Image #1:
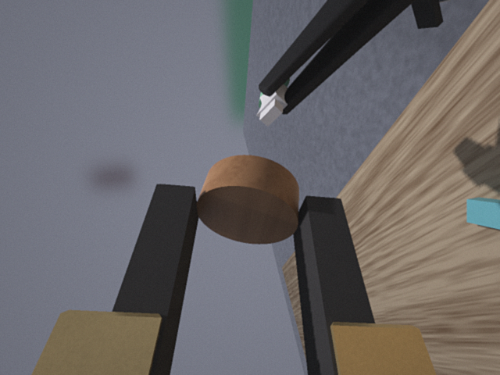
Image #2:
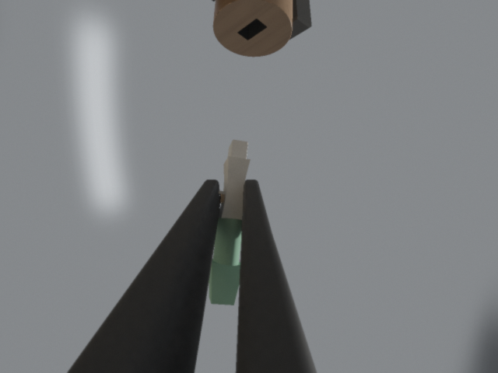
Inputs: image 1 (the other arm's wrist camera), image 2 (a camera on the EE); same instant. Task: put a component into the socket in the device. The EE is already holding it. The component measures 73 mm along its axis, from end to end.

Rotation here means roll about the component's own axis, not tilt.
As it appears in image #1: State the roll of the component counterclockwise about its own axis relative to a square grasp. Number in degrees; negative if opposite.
+11
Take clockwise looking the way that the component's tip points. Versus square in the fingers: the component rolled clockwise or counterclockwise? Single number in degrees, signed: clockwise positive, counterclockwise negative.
+11
